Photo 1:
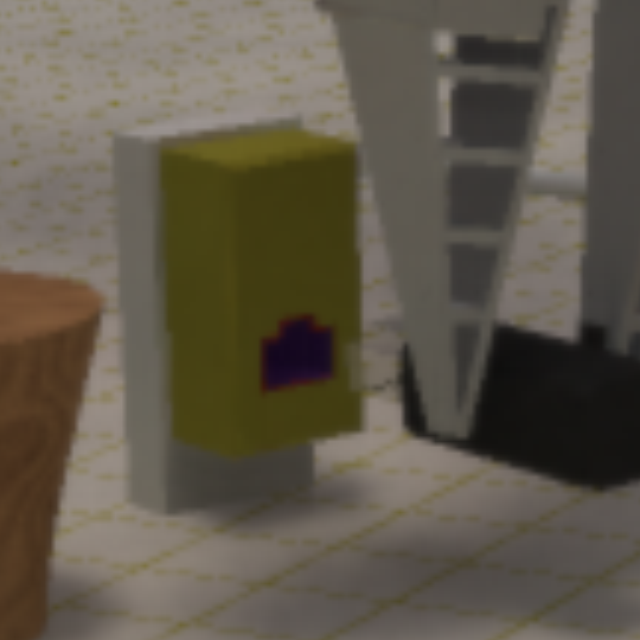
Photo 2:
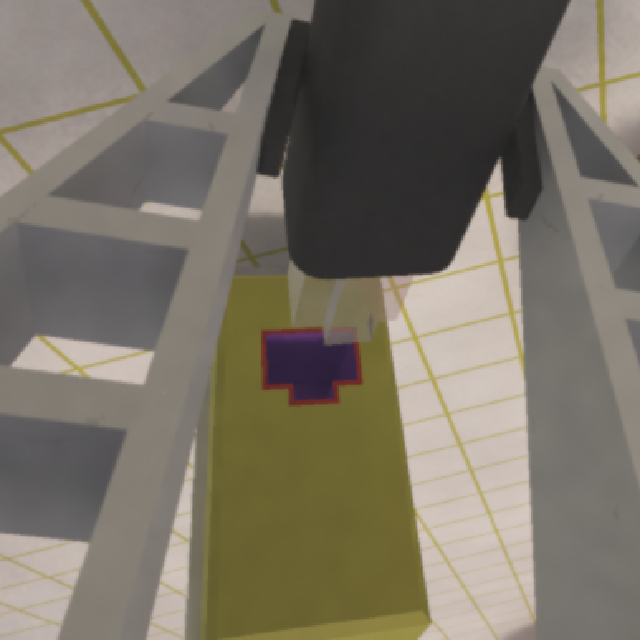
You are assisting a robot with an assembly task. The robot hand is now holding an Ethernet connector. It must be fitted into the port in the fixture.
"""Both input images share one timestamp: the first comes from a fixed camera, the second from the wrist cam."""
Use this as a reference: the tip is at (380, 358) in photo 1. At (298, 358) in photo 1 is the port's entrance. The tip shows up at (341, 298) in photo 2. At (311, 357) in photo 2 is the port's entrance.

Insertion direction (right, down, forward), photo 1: [-0.53, -0.22, 0.82]
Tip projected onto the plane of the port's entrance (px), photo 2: (315, 383)
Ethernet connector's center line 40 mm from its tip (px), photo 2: (426, 21)

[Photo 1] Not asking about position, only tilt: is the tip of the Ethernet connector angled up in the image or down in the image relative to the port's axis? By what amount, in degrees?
0 degrees

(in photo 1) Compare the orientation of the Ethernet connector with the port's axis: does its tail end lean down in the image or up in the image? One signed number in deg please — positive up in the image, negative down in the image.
0
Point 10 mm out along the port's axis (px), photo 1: (339, 370)
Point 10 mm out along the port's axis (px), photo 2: (323, 317)

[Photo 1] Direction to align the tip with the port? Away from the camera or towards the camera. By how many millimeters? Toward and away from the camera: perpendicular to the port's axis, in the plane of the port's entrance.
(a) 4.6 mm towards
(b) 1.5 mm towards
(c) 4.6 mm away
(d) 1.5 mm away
d
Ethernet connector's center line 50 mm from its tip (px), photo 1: (614, 424)

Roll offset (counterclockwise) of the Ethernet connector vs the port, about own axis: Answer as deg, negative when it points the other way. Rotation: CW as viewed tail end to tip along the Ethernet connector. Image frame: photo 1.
2

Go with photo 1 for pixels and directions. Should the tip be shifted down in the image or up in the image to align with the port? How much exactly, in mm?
Down, 3.2 mm
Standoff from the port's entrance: 20.3 mm
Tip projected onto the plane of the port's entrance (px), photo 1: (296, 334)

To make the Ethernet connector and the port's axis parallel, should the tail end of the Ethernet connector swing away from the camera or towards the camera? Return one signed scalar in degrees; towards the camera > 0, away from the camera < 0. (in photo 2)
0
